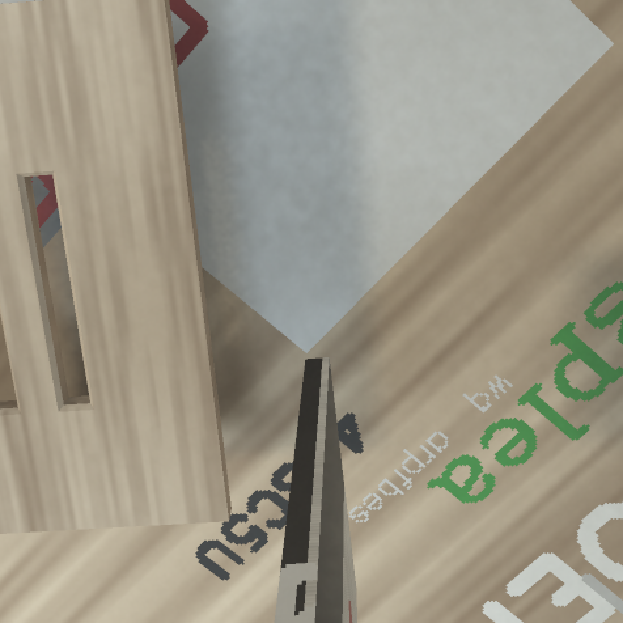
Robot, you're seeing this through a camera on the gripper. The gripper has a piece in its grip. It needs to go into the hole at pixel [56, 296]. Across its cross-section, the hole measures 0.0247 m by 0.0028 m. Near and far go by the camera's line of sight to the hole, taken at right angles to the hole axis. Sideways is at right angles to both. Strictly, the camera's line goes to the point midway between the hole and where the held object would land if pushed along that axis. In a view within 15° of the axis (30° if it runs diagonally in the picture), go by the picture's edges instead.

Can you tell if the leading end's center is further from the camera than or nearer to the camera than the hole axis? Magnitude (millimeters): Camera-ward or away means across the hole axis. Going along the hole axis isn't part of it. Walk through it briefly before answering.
Leading end at (332, 477), hole at (56, 296)
Gap along the axis ≈ 9.2 mm
Pushed straight in, it lands at (332, 416)
Its miss has a component of 25.9 px further from the camera
Scale that way ≈ 8.92 px/mm
Offset = 25.9 / 8.92 = 2.9 mm
=> Further, 2.9 mm

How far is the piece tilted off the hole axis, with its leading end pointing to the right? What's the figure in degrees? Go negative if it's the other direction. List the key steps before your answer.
Leading end at (332, 477)
10 mm back along its center line: (328, 565)
If it were straight, that would be at (331, 566)
The difference has a component of 2.8 px to the left
At about 12.81 px/mm, that's 2.8 / 12.81 = 0.2 mm
Its tail end leans asin(0.2 / 10) = 1° that way, so its leading end points to the right
=> 1

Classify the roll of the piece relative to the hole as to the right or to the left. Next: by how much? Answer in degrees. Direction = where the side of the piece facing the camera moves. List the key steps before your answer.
Across its leading end, its midline runs from (320, 478) to (343, 476)
Matched to the hole, that would run from (320, 478) to (343, 477)
So it's rolled about 2° to the left
=> Left, 2°

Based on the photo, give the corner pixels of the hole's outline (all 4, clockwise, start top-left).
(21, 178), (50, 176), (89, 405), (62, 407)
